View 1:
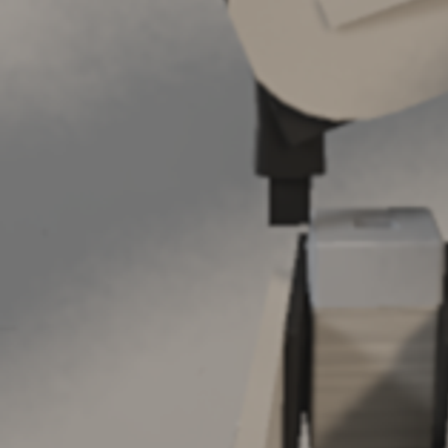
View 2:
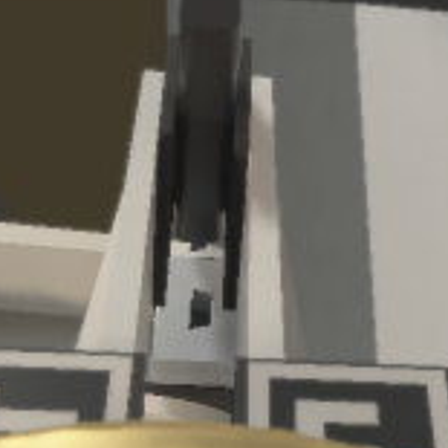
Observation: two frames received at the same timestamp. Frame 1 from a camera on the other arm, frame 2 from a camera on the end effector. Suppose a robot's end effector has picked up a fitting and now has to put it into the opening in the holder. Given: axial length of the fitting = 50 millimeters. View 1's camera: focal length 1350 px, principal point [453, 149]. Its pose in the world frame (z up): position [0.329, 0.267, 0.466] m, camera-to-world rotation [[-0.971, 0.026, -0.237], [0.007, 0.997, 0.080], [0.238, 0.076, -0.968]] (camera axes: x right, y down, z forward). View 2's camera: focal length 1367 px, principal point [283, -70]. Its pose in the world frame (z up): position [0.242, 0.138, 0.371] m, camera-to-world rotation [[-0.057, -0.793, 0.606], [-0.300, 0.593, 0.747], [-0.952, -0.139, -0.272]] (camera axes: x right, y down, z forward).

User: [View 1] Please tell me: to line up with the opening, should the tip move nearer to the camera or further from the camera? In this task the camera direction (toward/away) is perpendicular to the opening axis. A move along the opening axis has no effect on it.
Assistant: Further
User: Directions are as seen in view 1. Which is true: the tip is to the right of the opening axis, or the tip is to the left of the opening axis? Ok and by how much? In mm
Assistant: 9 mm left
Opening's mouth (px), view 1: [374, 223]
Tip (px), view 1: [288, 223]
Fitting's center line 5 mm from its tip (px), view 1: [289, 175]
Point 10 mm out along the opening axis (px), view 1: [377, 129]
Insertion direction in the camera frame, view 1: [-0.05, 0.95, 0.30]
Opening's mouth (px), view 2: [201, 308]
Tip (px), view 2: [198, 236]
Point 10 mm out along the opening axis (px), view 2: [203, 273]
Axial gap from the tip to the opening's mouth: 1 mm
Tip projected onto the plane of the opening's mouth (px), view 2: [198, 238]
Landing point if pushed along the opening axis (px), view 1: [288, 228]
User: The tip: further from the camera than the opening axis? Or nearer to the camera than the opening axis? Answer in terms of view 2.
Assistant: Further
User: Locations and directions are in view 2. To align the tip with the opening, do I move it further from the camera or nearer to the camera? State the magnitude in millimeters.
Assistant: 9 mm nearer
